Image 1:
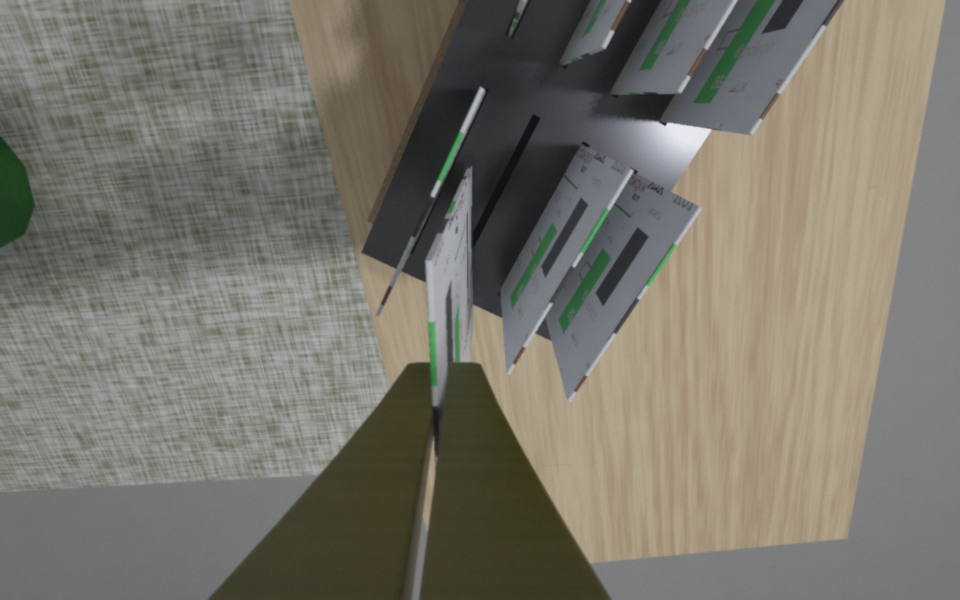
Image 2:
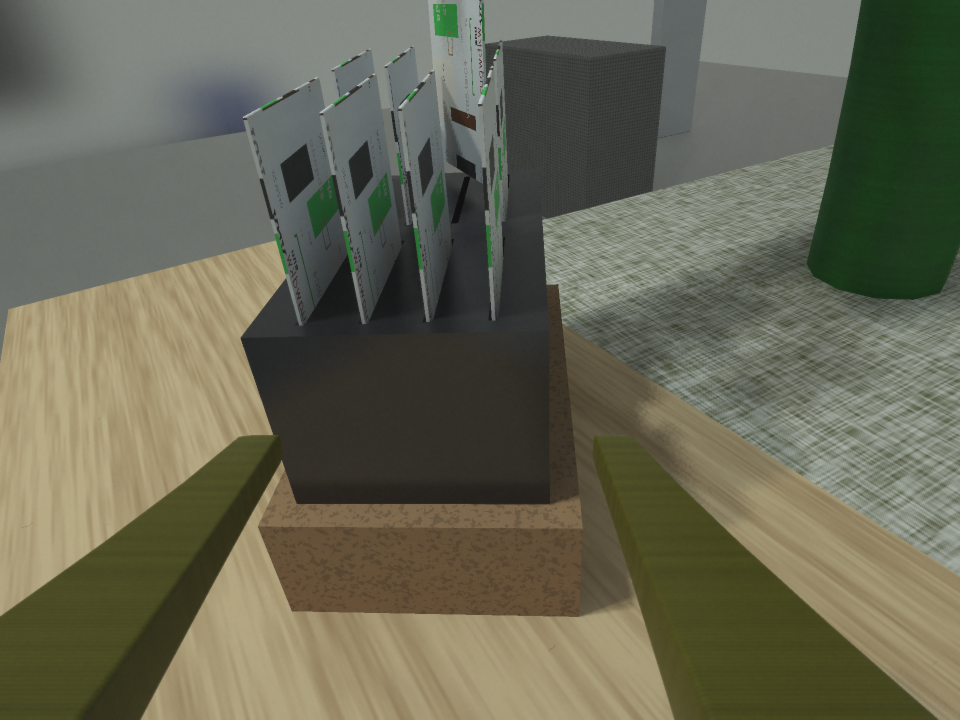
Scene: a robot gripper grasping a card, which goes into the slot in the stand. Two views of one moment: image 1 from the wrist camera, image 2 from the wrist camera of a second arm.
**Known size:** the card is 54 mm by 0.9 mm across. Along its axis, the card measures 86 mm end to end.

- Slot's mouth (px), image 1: [493, 200]
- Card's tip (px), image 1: [471, 253]
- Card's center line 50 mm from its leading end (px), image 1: [456, 323]
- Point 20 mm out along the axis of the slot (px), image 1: [494, 214]
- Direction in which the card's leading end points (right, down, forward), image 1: [0.05, -0.40, 0.92]
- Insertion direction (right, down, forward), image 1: [0.01, -0.38, 0.92]
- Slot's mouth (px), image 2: [461, 197]
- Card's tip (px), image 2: [462, 171]
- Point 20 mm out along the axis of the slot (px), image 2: [457, 145]
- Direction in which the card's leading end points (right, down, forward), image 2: [0.04, 0.85, 0.53]
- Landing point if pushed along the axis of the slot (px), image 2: [463, 184]
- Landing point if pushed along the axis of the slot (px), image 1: [471, 248]
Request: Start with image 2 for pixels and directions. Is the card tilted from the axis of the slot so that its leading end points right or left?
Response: Left
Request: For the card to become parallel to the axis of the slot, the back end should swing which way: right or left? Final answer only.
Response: Left
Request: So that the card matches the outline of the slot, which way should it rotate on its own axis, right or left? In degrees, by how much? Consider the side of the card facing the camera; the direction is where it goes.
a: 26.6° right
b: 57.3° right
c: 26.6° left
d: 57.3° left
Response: c
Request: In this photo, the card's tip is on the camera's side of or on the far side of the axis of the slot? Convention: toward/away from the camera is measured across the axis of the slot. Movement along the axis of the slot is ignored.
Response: Far side
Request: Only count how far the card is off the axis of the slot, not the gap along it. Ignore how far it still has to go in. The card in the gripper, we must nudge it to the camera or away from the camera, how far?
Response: To the camera, 17 mm.
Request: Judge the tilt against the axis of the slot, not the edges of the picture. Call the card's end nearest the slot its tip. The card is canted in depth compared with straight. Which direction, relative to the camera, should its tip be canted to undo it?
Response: Away from the camera
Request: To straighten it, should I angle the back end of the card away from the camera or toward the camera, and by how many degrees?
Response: Toward the camera, 1.6 degrees
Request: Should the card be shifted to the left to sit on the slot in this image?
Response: Yes
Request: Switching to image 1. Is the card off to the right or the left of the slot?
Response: It's off to the left.
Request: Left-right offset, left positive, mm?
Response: 7 mm
